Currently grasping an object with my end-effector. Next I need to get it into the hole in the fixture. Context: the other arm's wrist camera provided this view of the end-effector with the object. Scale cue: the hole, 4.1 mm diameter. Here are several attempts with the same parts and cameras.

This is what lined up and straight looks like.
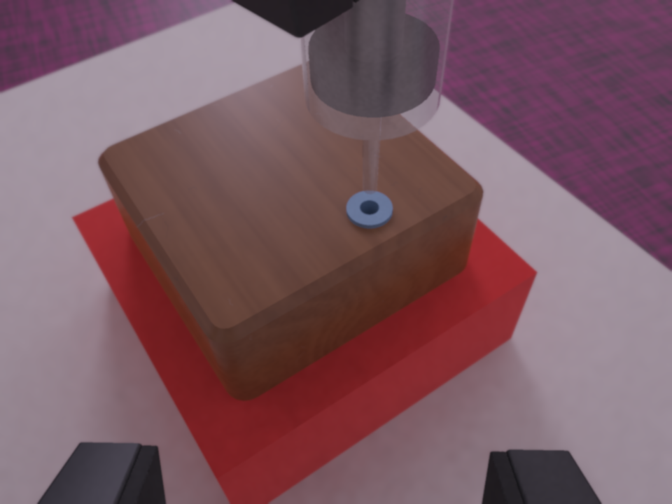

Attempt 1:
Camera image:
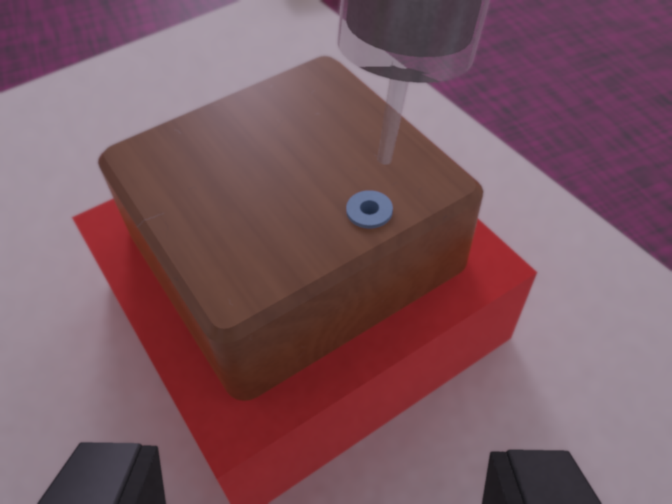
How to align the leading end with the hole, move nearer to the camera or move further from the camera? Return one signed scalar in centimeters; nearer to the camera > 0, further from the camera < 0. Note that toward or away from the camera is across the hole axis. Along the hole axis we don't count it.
0.2
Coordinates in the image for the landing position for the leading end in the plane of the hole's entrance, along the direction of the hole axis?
[382, 200]

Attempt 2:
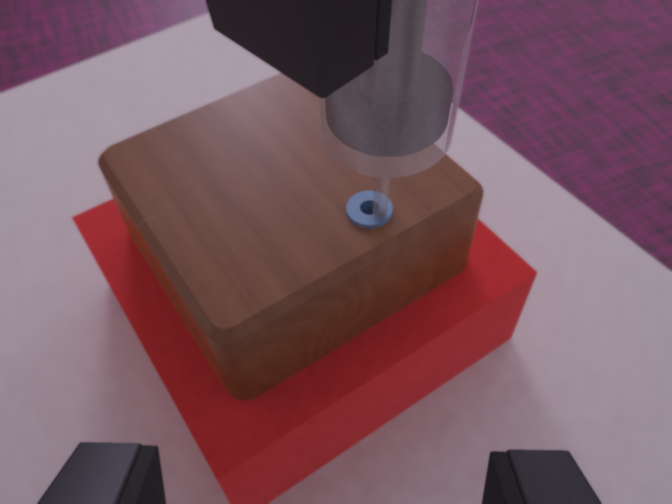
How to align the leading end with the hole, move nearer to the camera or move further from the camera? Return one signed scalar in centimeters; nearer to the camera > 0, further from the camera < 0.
-0.2
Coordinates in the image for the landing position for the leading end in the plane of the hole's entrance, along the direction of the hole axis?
[379, 214]

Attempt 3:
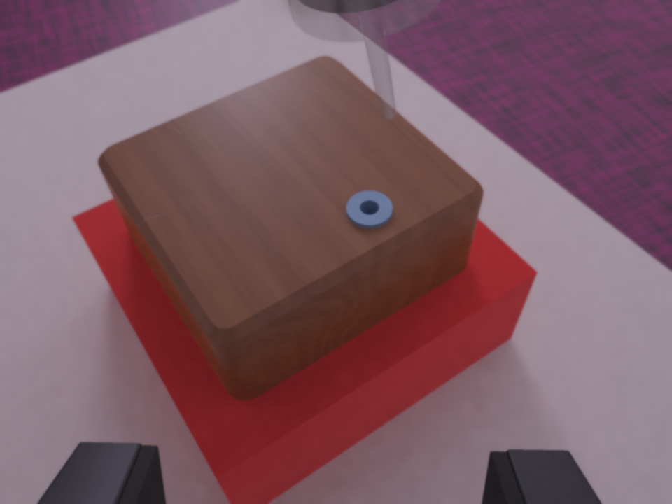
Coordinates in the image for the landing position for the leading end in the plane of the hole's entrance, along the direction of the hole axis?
[383, 207]

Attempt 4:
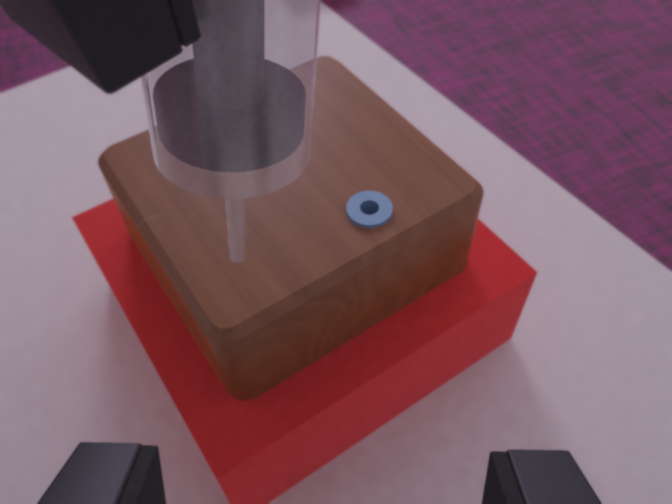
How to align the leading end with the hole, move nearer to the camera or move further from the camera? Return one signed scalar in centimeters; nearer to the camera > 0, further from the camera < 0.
-1.8
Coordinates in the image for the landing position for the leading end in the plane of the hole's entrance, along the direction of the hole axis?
[245, 289]

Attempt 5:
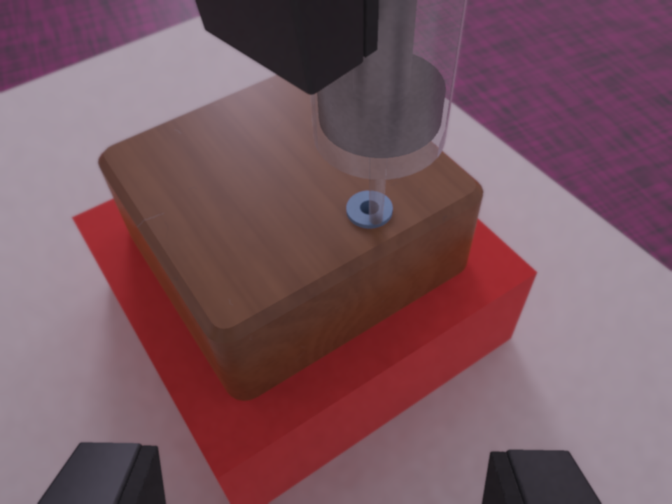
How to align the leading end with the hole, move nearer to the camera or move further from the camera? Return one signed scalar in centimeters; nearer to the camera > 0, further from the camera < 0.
-0.3
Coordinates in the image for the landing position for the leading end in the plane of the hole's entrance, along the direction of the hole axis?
[375, 220]

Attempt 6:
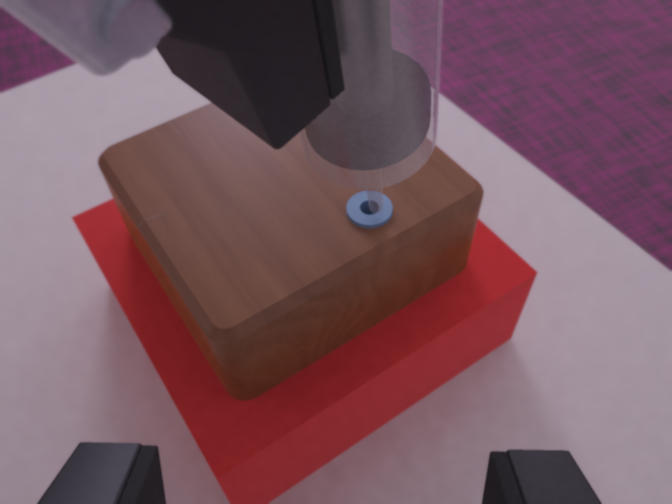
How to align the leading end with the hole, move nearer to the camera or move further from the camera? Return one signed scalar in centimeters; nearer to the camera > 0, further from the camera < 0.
-0.2
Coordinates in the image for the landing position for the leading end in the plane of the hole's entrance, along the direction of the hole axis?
[376, 213]

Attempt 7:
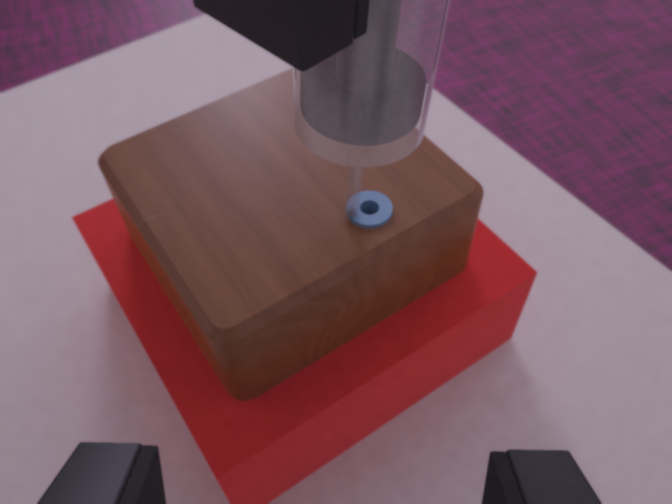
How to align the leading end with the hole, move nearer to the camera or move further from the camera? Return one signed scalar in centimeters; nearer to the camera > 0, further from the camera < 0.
-0.2
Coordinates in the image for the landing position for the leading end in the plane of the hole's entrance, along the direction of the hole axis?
[351, 213]
